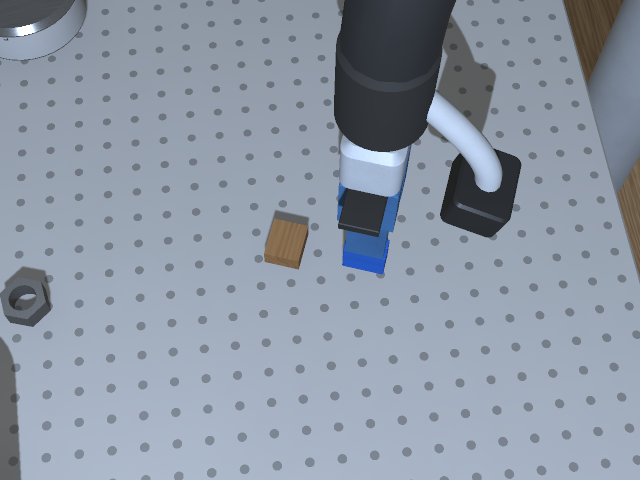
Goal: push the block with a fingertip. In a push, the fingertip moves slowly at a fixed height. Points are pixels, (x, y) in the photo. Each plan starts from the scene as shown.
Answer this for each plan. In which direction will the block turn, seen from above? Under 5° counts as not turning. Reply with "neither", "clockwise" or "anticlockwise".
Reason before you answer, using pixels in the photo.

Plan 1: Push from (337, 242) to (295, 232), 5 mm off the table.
Center of mass: (286, 244)
Looking along the push, its line passes 10 mm right of the center of mass.
Pushing on the right turns it counterclockwise.
Answer: anticlockwise

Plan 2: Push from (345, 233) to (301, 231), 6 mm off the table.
Center of mass: (286, 244)
Looking along the push, its line passes 9 mm right of the center of mass.
Pushing on the right turns it counterclockwise.
Answer: anticlockwise

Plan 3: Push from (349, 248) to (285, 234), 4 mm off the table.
Center of mass: (286, 244)
Looking along the push, its line passes 7 mm right of the center of mass.
Pushing on the right turns it counterclockwise.
Answer: anticlockwise
